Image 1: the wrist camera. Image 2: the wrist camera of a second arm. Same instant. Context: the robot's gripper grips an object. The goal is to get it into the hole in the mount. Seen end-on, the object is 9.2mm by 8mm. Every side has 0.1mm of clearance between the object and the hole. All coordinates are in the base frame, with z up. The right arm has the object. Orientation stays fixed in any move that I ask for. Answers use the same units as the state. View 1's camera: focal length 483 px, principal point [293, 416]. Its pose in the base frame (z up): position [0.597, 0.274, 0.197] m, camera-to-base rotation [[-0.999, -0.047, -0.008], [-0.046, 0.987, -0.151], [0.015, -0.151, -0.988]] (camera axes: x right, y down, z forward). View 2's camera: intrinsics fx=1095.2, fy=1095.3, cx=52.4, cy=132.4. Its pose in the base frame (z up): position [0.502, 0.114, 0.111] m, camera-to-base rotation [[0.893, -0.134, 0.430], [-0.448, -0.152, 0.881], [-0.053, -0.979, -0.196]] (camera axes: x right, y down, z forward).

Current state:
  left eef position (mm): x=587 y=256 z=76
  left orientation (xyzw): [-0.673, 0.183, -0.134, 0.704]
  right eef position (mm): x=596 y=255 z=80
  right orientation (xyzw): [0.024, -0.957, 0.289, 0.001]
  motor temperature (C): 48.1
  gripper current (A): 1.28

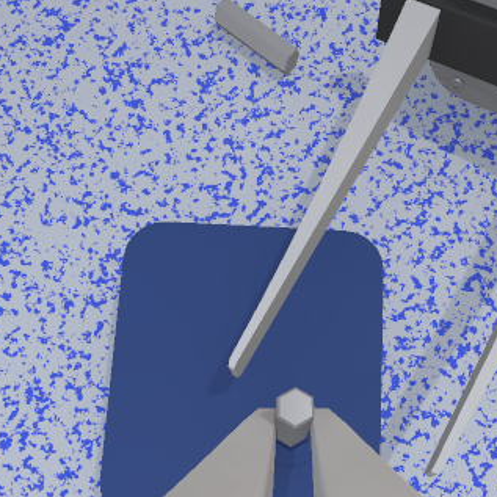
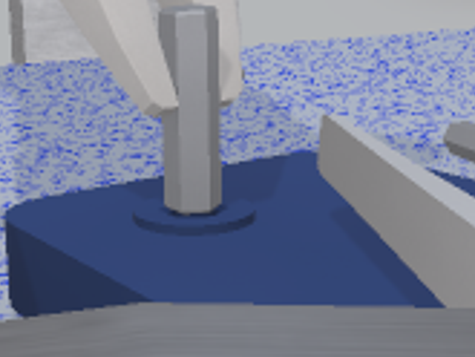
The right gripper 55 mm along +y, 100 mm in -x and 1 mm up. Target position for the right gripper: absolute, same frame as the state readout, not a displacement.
x=496 y=310 z=81
